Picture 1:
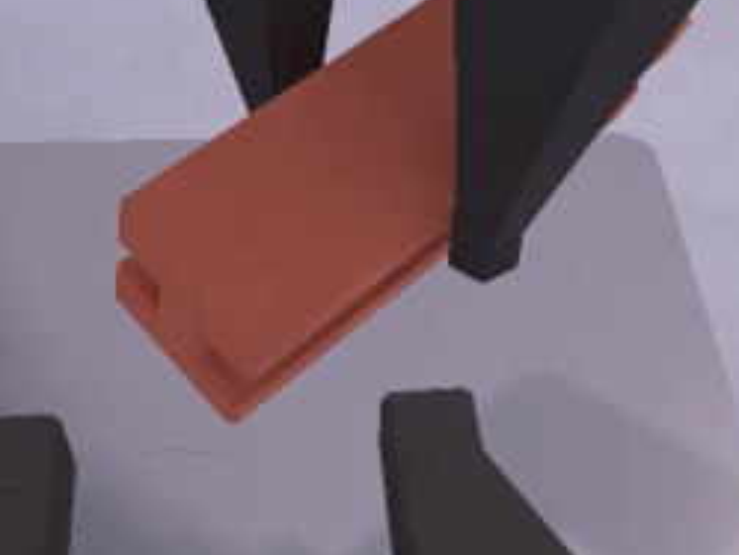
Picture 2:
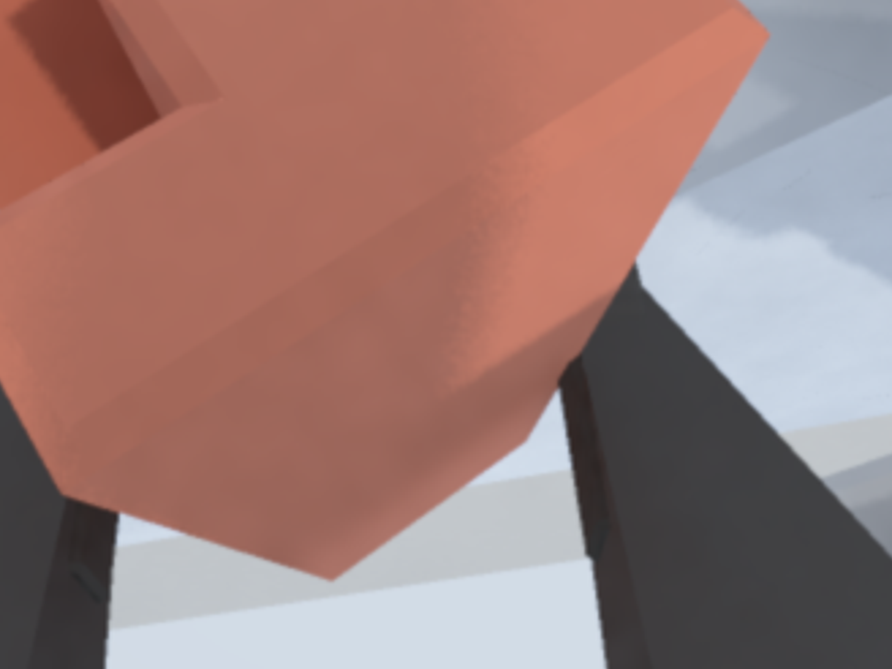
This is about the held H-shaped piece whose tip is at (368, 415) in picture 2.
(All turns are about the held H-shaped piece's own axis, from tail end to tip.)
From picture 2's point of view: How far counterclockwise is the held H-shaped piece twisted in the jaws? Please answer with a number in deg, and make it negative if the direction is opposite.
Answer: 31
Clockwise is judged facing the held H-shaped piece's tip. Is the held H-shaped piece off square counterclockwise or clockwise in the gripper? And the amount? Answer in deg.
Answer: clockwise, 31°
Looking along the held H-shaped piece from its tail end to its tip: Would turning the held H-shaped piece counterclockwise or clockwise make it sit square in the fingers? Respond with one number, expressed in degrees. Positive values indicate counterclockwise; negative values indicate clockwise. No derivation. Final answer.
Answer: -31
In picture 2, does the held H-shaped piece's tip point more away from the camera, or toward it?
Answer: away
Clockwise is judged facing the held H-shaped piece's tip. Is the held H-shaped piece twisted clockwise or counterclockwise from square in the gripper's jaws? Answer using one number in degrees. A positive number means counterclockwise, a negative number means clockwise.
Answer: -31
